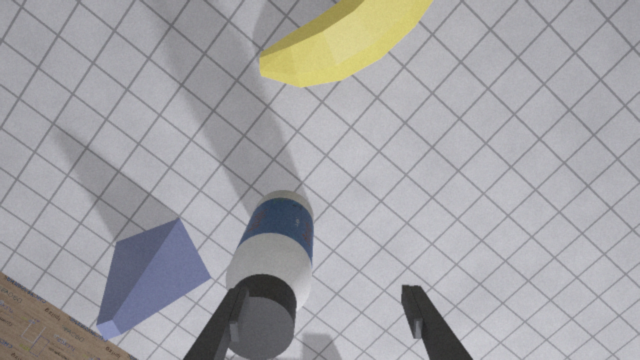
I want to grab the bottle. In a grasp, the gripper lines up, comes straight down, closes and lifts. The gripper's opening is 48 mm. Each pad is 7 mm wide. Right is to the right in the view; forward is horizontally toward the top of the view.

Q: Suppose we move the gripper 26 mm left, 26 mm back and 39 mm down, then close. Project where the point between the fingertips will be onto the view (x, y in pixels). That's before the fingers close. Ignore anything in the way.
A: (263, 296)

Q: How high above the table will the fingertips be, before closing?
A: 86 mm

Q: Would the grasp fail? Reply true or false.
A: false
